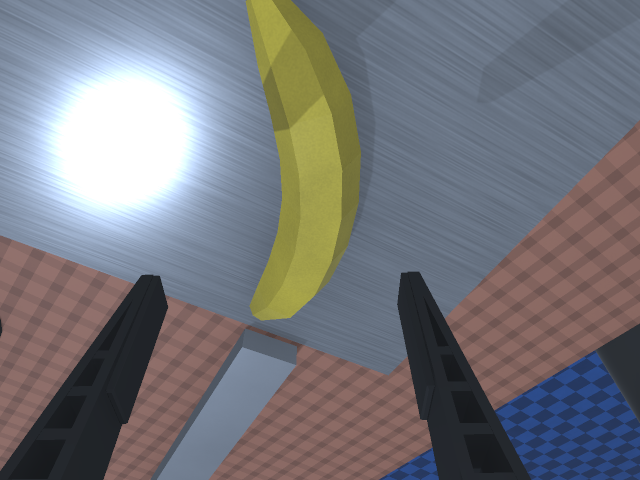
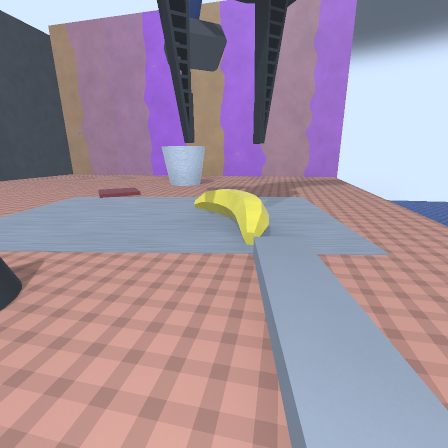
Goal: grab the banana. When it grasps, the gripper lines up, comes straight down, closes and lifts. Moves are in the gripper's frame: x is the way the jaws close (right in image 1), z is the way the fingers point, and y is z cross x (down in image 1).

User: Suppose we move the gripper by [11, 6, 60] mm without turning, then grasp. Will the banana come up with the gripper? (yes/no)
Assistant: yes

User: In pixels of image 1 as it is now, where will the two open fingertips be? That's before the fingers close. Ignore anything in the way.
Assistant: [235, 196] and [403, 194]

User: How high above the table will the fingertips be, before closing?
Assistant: 10 mm

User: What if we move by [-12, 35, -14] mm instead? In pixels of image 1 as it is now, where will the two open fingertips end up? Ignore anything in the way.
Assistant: [133, 412] and [352, 409]

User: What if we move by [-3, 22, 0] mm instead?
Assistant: [168, 346] and [381, 344]

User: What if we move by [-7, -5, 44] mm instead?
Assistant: [173, 192] and [360, 190]

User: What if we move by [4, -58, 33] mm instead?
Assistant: [168, 38] and [417, 36]

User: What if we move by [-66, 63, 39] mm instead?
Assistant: [57, 342] and [212, 340]

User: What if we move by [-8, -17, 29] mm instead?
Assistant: [152, 184] and [364, 181]

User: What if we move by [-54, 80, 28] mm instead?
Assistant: [89, 389] and [242, 387]
